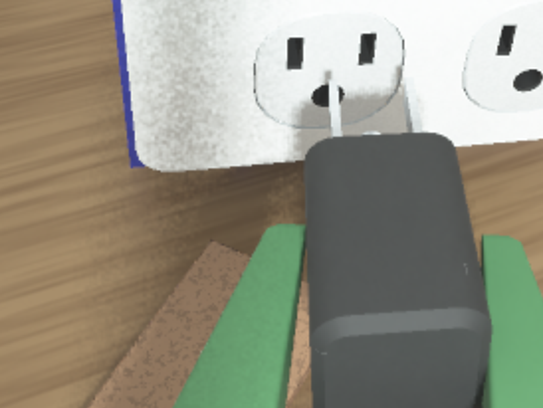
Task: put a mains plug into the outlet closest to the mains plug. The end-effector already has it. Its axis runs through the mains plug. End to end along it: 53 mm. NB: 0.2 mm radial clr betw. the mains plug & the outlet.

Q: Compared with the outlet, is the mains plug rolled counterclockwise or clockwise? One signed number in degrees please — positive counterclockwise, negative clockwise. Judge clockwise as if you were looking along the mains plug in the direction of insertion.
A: 4
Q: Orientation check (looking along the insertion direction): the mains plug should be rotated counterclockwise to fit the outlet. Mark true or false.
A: False
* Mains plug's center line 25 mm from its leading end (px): (382, 224)
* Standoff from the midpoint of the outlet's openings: 10 mm
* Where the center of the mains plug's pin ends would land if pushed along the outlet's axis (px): (360, 72)
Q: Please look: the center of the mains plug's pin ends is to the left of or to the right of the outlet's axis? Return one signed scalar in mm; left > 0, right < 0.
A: -5
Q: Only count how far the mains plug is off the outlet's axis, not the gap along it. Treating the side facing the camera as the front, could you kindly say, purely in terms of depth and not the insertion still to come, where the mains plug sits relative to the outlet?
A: Behind it
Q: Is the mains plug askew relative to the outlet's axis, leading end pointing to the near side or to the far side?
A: Far side
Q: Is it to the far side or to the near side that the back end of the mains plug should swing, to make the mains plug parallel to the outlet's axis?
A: Far side
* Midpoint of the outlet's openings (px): (329, 72)
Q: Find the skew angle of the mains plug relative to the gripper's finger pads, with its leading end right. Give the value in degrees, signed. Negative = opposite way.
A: -8
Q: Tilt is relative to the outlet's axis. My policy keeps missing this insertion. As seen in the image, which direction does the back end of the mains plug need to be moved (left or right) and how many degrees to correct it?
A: Right, 5 degrees
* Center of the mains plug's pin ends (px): (370, 114)
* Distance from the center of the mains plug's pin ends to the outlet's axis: 6 mm
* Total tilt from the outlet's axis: 8°
